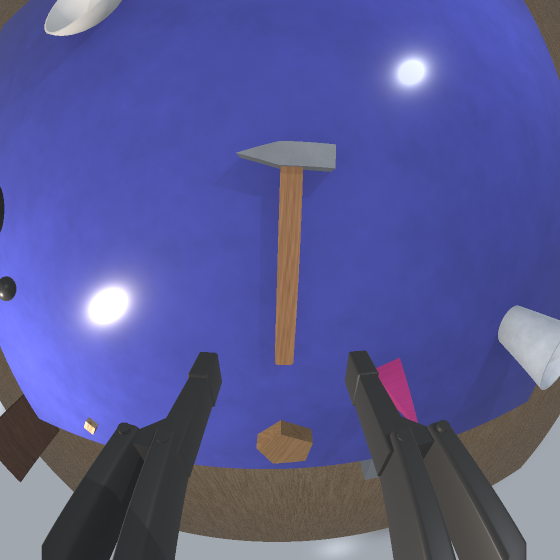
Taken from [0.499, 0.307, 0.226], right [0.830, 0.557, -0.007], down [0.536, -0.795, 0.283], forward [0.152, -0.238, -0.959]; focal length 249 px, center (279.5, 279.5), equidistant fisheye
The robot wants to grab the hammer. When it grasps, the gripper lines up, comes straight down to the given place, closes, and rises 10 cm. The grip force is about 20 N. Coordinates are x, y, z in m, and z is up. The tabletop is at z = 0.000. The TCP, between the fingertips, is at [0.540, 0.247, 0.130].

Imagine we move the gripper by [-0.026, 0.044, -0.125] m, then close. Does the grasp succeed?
Yes
